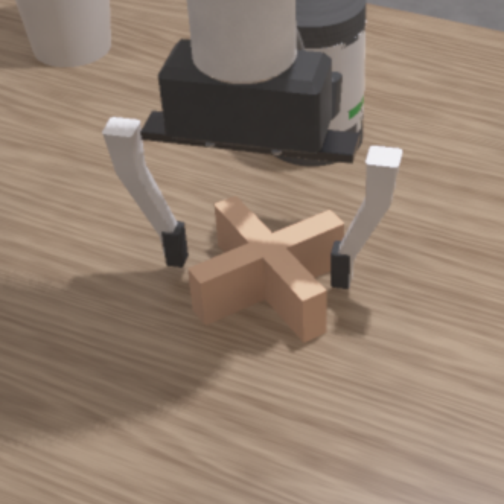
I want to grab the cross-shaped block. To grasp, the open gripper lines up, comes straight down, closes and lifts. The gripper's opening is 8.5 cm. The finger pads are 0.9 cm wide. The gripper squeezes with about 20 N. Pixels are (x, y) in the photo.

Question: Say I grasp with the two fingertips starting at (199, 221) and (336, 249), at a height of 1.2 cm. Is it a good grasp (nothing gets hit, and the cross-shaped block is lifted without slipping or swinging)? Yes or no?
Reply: No
